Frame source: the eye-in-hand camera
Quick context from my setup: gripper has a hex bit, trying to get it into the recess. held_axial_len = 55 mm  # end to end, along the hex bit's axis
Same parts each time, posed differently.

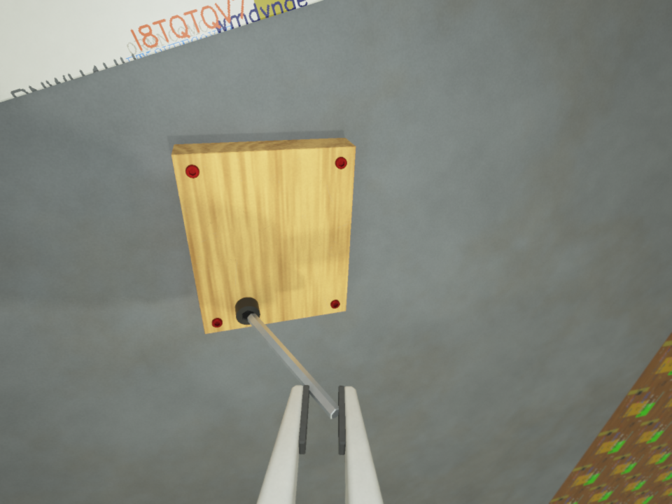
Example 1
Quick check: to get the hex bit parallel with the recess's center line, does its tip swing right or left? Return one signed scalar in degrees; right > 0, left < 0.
21
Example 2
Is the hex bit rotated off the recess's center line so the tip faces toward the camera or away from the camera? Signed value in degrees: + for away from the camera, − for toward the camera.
0
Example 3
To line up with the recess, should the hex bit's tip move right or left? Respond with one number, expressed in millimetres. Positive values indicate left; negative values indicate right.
1.2
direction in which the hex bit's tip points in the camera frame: [-0.61, -0.41, 0.68]

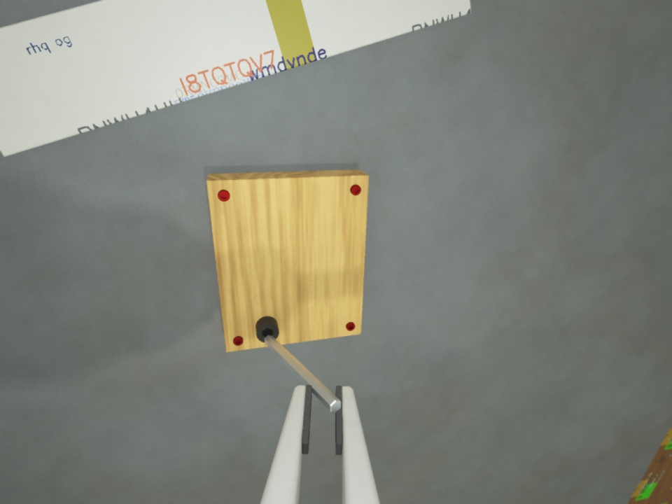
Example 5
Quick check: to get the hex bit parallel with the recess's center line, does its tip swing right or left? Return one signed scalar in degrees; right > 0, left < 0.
17
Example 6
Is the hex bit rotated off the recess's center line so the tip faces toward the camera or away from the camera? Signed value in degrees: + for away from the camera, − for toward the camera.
10
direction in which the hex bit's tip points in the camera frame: [-0.51, -0.17, 0.84]
